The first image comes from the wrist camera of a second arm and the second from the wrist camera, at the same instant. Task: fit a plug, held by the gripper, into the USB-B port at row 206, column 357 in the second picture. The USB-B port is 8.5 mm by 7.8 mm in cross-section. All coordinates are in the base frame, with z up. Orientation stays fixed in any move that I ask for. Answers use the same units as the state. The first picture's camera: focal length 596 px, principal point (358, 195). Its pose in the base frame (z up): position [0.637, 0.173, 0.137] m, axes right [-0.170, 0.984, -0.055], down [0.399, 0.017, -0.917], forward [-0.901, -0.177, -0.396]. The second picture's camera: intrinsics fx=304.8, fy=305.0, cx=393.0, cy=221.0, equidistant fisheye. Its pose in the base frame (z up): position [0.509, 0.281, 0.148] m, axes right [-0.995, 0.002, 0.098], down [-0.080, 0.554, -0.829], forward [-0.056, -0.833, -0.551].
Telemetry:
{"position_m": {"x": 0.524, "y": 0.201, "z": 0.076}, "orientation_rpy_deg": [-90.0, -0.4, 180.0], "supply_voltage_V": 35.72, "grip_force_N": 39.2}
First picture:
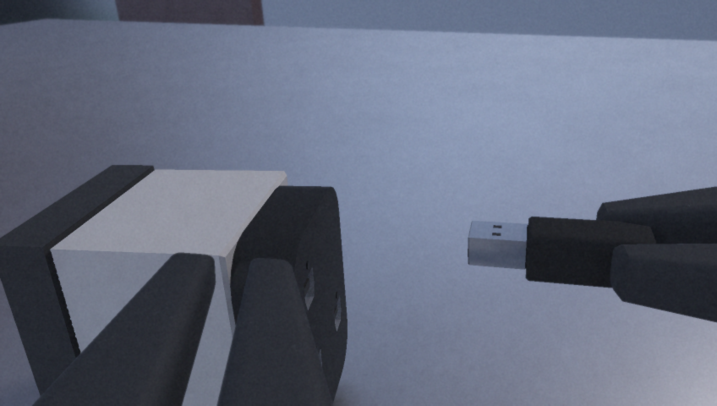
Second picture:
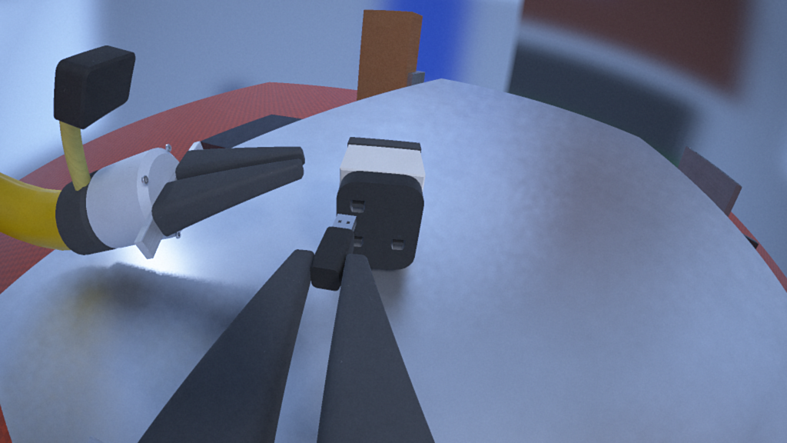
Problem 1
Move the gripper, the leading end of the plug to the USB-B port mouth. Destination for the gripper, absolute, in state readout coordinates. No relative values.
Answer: {"x": 0.523, "y": 0.164, "z": 0.062}
